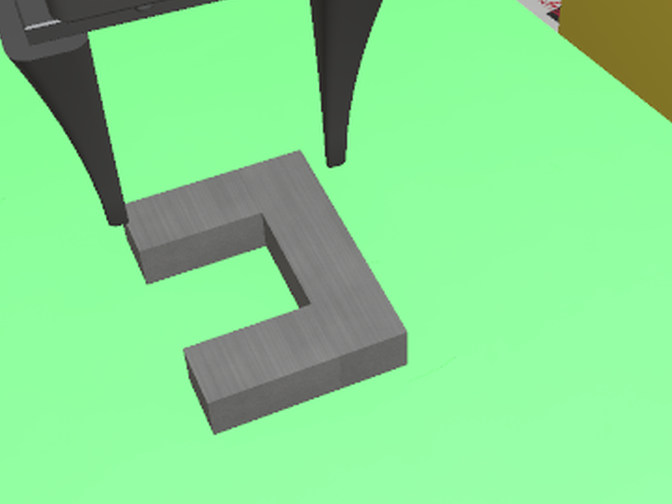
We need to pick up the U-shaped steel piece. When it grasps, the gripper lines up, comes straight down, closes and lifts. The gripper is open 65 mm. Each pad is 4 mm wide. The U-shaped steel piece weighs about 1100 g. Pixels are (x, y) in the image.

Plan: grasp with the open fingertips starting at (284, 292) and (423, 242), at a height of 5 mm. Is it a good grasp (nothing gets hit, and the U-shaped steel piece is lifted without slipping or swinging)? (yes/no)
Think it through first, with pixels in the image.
Way in: clear.
The fingers overlap it by 16 mm from their tips.
Width at the pads: 28 mm
Once gripped, the pads press on it head-on.
Weight: about 1100 g
Center of mass: (275, 278), 22 mm horizontally from the middle of where it's gripped
The pads can hold that.
Answer: yes
